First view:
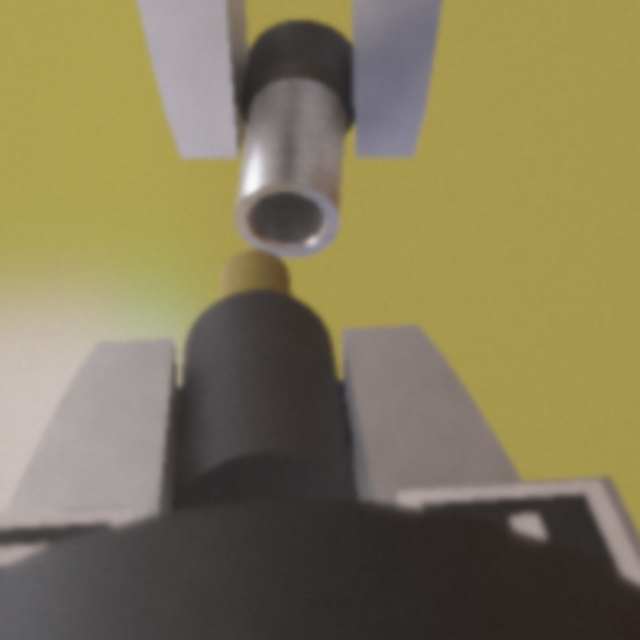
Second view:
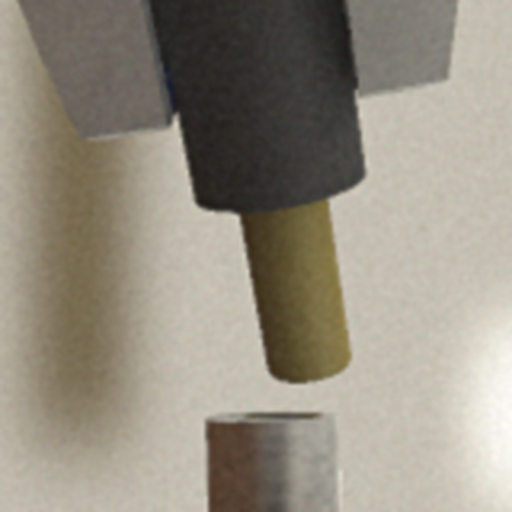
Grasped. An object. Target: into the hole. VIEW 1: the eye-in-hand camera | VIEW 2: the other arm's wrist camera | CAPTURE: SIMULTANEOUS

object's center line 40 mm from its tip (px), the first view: (264, 484)
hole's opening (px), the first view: (286, 221)
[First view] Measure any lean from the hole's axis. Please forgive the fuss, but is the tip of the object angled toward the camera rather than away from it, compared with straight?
No
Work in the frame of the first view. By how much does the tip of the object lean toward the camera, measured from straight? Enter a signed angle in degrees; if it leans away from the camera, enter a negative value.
-22.2°
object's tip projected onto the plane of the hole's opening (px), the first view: (258, 252)
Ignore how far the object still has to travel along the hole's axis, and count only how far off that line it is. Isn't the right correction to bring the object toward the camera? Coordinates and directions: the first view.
Yes
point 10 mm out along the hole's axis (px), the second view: (269, 309)
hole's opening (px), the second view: (272, 416)
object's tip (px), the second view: (310, 365)
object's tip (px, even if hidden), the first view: (255, 279)
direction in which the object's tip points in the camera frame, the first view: [-0.05, -0.36, 0.93]
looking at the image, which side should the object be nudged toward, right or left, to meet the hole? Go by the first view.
right
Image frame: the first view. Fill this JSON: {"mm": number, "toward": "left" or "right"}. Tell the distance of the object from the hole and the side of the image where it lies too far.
{"mm": 3, "toward": "left"}
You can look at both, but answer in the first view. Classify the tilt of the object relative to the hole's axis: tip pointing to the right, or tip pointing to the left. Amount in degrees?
left, 4.8°
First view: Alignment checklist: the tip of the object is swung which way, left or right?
left
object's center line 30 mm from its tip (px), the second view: (258, 55)
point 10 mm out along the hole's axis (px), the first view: (280, 284)
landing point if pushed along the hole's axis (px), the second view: (311, 410)
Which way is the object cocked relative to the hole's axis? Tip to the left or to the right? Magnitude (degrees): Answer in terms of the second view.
right, 7.8°
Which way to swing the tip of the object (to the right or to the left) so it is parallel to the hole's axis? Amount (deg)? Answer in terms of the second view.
left, 7.8°
